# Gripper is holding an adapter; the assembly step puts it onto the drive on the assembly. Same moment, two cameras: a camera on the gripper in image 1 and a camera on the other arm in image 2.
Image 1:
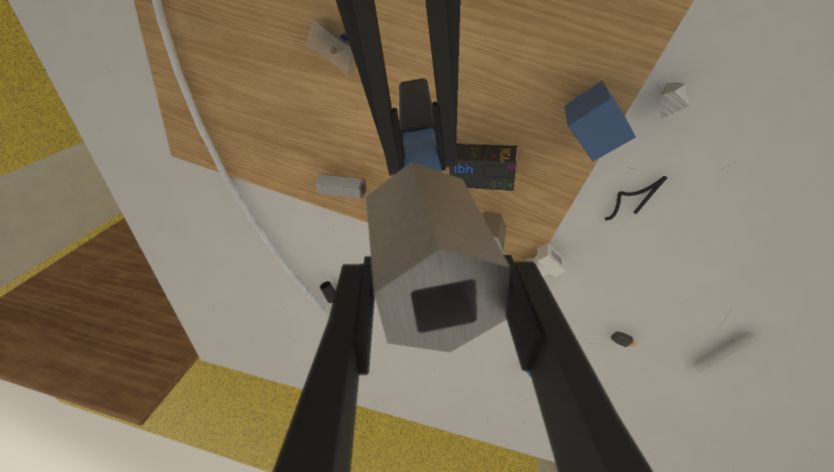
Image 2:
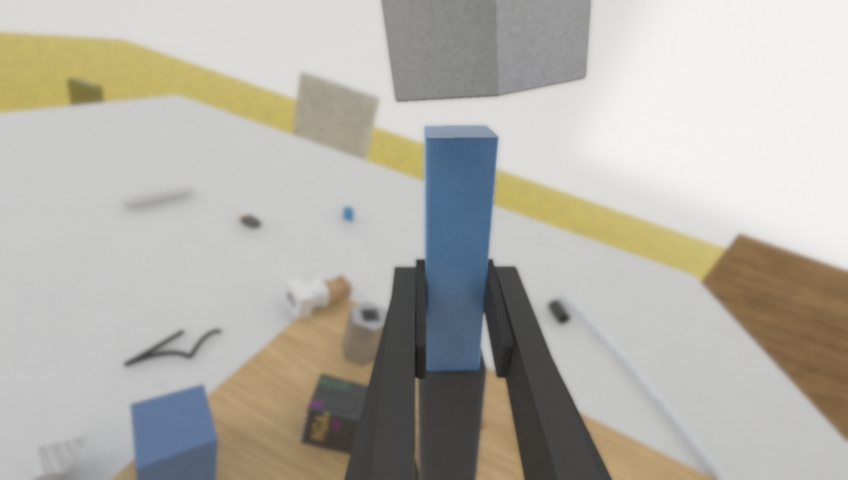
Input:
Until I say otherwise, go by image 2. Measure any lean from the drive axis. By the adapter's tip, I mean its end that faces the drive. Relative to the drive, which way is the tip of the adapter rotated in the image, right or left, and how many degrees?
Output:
Right, 7 degrees

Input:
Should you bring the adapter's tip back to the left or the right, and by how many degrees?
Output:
The left, 7°

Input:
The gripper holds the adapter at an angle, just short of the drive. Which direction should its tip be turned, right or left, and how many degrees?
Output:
Left, 7 degrees

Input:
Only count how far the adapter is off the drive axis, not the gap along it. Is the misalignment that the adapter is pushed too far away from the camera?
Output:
No

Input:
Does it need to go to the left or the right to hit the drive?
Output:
left

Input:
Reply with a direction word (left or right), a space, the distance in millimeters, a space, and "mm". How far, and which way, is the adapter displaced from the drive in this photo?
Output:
right 4 mm

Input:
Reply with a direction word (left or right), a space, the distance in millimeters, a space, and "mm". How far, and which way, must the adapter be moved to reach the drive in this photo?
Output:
left 4 mm
